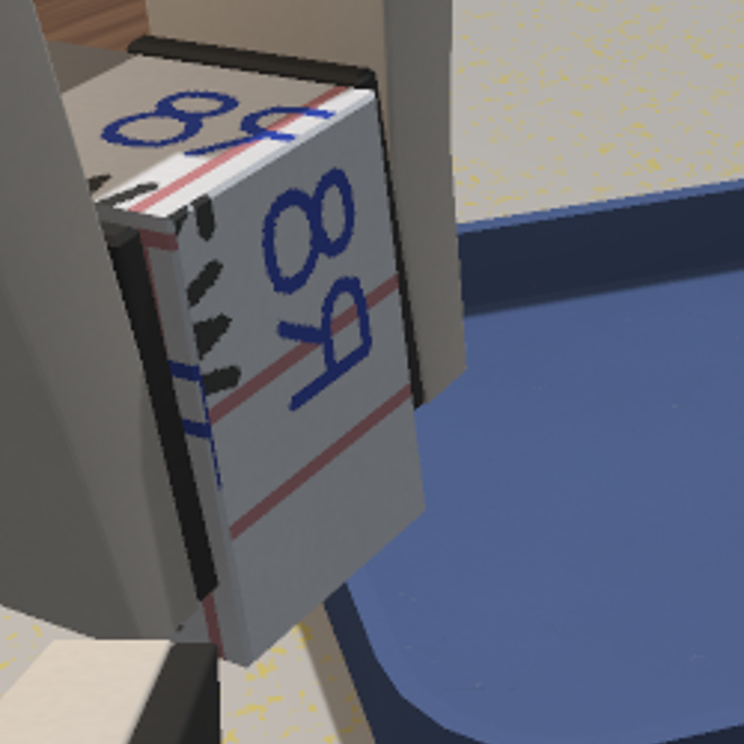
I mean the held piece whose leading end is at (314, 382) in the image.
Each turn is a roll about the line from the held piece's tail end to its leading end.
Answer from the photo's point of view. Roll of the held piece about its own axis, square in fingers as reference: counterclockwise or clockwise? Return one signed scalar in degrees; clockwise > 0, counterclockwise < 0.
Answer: 2.4

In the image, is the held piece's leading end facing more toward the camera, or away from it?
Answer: toward

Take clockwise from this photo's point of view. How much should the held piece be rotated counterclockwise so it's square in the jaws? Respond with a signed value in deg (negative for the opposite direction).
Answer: 2.4

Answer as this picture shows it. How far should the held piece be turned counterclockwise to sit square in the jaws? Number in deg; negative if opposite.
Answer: 2.4
